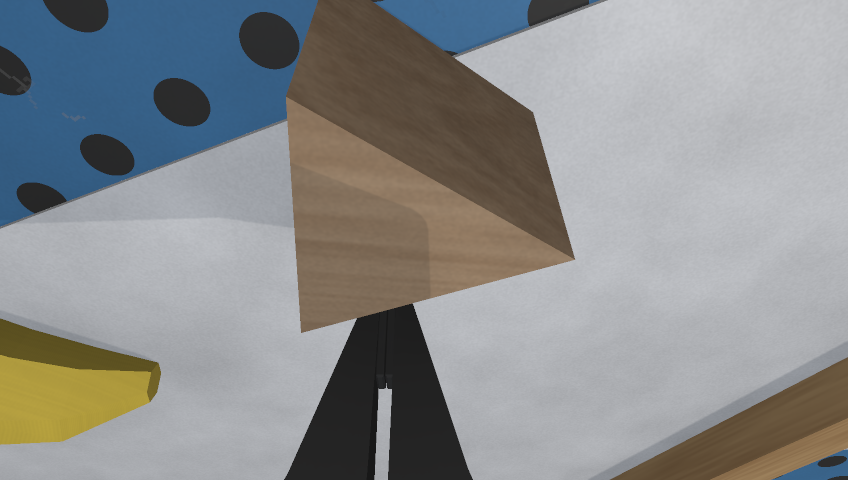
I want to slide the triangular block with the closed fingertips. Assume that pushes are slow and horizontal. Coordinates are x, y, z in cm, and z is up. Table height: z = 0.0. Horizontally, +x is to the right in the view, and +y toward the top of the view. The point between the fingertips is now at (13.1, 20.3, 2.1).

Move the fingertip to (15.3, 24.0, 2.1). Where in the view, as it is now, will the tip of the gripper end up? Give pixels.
(507, 170)

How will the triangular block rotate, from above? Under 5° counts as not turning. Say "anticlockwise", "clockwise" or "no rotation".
anticlockwise
